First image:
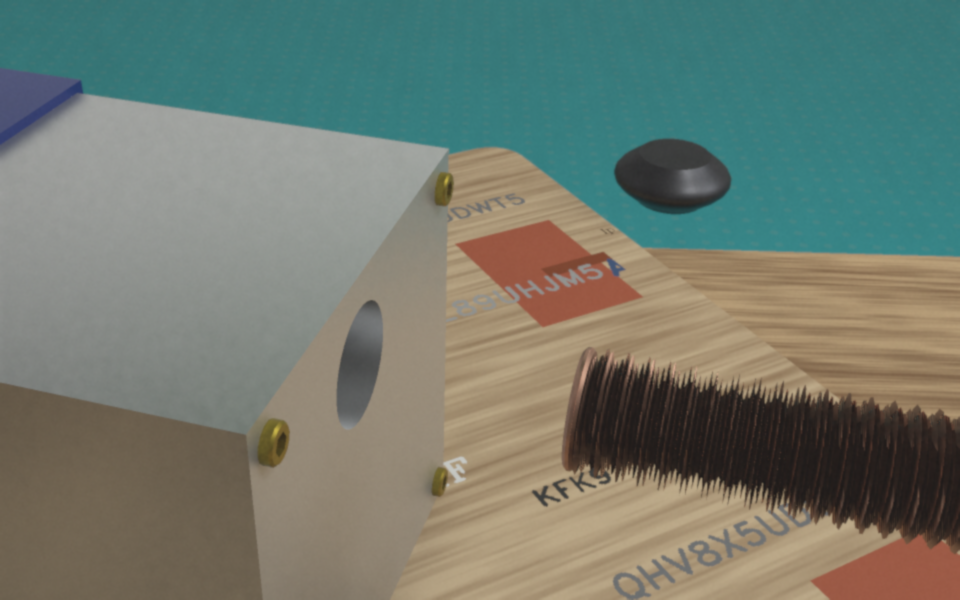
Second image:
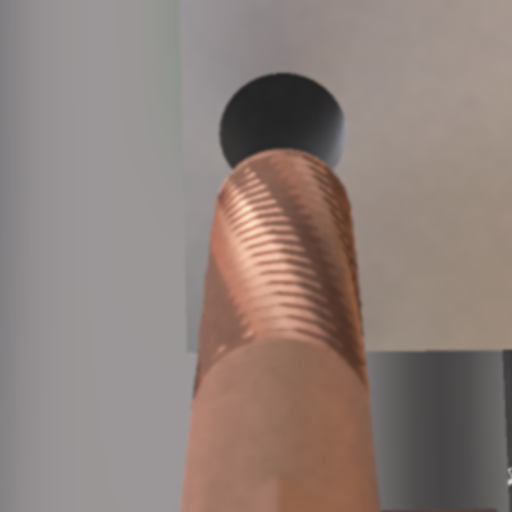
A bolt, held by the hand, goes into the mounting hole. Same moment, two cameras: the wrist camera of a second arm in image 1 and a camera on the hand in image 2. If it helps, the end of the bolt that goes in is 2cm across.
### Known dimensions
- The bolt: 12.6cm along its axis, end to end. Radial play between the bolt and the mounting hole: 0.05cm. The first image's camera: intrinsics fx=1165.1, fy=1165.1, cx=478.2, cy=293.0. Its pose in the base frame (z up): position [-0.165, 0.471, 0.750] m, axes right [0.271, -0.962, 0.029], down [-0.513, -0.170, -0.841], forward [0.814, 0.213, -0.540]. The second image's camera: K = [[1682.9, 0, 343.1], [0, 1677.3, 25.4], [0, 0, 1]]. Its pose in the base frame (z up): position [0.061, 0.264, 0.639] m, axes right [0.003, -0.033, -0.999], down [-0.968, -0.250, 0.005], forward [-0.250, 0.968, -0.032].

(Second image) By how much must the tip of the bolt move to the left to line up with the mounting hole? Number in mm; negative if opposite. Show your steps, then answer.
Tip at (282, 211), mounting hole at (283, 133)
Gap along the axis ≈ 34.8 mm
Pushed straight in, it lands at (283, 135)
Its miss has a component of 0.2 px to the right
Scale that way ≈ 6.11 px/mm
Offset = 0.2 / 6.11 = 0.0 mm
Final answer: 0.0
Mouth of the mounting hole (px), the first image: (360, 364)
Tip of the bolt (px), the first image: (575, 407)
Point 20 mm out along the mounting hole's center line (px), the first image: (482, 388)
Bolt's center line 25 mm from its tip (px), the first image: (740, 440)
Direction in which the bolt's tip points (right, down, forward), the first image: [-0.96, -0.17, 0.22]
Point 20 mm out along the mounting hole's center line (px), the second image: (282, 174)
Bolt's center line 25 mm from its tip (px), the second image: (282, 280)
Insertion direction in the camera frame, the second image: [-0.03, -0.25, 0.97]
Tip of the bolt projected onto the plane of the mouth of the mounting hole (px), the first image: (360, 366)
